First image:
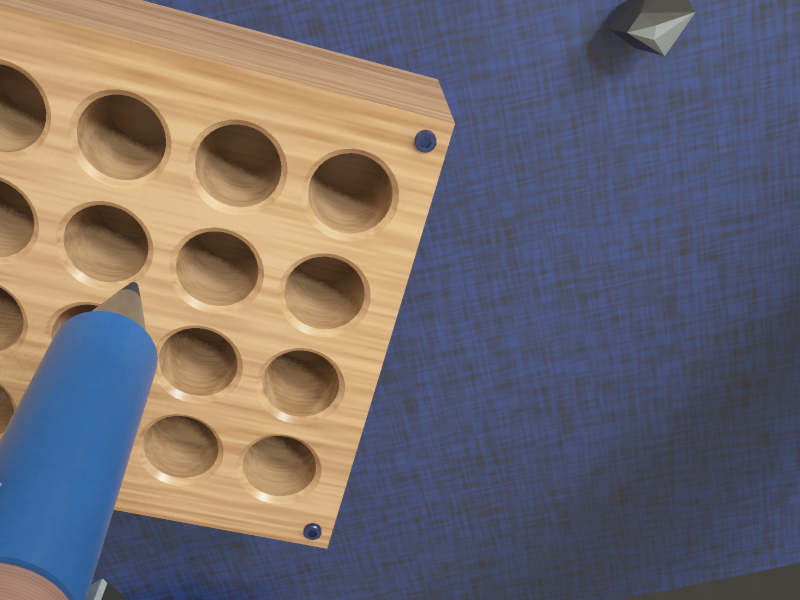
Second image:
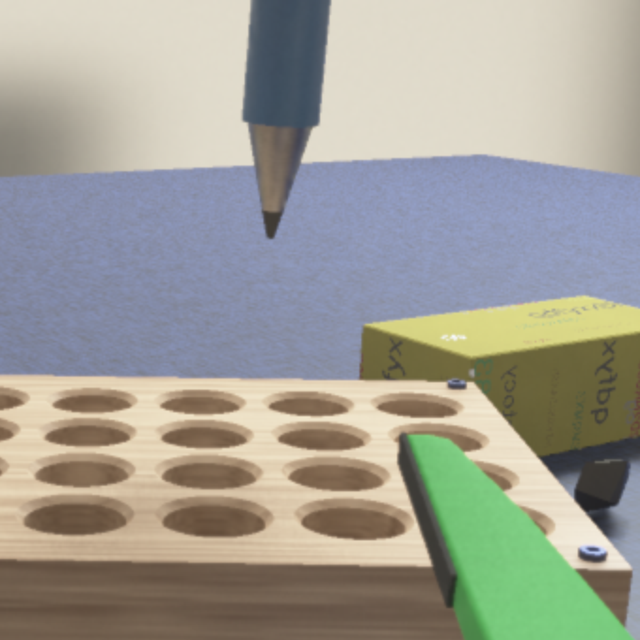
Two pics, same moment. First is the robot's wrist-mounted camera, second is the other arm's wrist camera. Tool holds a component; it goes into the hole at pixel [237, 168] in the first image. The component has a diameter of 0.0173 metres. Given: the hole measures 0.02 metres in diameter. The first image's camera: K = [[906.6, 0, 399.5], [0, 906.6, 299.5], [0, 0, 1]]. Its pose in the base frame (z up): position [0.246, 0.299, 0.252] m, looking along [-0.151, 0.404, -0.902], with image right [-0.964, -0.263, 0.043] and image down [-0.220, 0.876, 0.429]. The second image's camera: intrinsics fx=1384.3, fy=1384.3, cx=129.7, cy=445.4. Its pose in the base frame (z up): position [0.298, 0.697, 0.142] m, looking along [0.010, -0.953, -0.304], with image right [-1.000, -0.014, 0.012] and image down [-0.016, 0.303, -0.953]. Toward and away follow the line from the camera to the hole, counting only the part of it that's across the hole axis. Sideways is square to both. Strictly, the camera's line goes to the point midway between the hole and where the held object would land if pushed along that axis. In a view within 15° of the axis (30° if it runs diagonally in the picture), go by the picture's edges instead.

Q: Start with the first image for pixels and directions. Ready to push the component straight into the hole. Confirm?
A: Not yet. Tilt the component's back end 3 degrees to the left, pivoting on its leading end. Shift the component 0.90 cm to the right and 1.60 cm toward the viewer. Then slide it straight in.
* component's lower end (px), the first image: (133, 285)
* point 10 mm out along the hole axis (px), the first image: (232, 182)
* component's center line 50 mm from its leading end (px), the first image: (69, 443)
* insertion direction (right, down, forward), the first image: [-0.04, -0.43, 0.90]
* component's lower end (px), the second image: (270, 238)
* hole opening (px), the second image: (308, 403)
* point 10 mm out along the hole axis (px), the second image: (310, 364)
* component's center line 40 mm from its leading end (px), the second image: (285, 57)
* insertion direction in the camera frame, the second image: [-0.01, 0.95, 0.30]
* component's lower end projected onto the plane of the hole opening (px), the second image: (262, 418)
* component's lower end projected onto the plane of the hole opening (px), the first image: (174, 209)

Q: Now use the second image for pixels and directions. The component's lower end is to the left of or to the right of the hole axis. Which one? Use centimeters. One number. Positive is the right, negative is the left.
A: -1.09

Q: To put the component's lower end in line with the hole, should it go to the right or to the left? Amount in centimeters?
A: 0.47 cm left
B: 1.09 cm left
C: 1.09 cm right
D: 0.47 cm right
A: C

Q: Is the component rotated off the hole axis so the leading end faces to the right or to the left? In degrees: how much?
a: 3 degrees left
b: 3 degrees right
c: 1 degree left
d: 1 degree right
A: a

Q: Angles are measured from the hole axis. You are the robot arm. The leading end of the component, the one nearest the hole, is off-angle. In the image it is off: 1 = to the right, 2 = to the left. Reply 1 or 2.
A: 2
